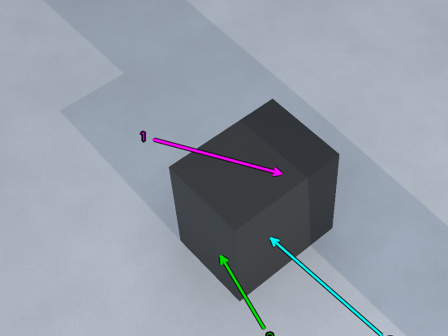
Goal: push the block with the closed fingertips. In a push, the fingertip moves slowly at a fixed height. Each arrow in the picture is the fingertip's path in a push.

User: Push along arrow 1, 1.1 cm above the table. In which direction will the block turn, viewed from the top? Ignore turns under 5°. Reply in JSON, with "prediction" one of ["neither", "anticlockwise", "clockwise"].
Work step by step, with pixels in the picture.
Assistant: The push goes from (154, 139) to (280, 173).
In the picture, it goes mostly right.
The center of mass is at (256, 199). Projected to the push's height, it's at (256, 219).
The push's line passes above the center of mass.
Pushing right, above the center of mass, turns it clockwise.
Answer: {"prediction": "clockwise"}
